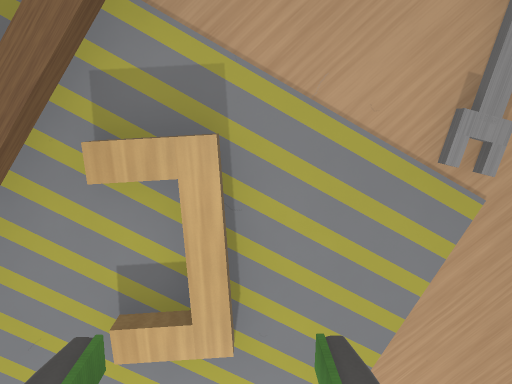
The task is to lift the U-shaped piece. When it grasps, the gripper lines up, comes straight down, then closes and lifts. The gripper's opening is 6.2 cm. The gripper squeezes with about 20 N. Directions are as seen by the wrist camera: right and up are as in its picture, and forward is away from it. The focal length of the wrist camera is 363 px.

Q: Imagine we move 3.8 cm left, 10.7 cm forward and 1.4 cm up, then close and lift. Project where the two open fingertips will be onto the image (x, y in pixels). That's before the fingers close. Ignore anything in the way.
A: (116, 247) and (221, 247)

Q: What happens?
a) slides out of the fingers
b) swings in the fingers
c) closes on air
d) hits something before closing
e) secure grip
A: d
